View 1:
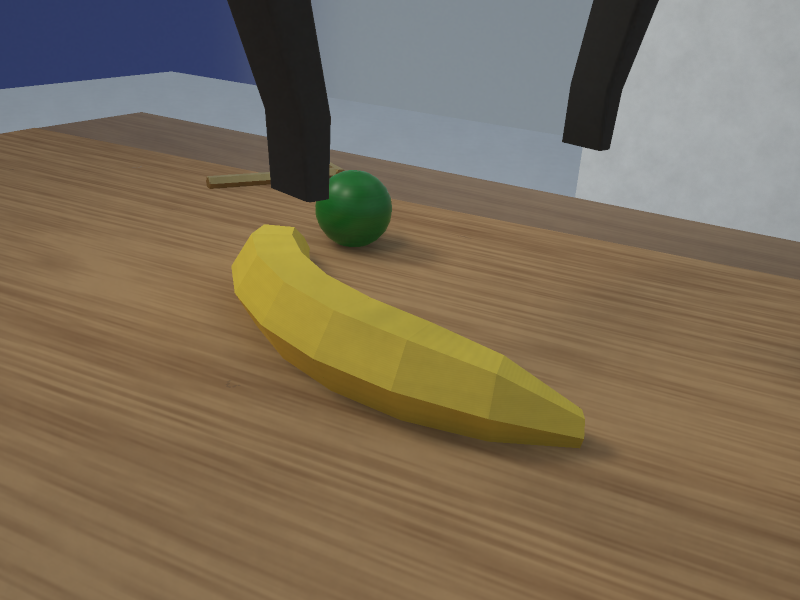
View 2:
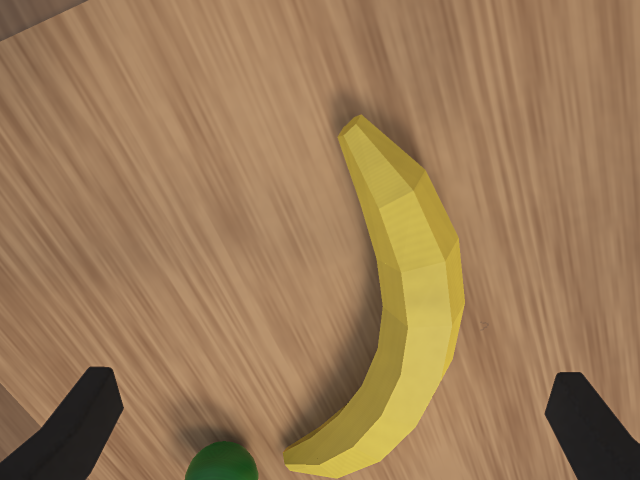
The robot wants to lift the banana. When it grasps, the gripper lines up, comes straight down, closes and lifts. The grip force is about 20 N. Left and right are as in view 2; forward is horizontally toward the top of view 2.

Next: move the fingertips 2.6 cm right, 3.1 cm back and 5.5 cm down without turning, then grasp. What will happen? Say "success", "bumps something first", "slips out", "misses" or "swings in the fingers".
success

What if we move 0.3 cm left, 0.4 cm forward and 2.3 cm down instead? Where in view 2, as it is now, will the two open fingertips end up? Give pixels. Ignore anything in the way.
(137, 320) and (509, 323)

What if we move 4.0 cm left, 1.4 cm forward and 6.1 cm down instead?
(67, 229) and (371, 230)
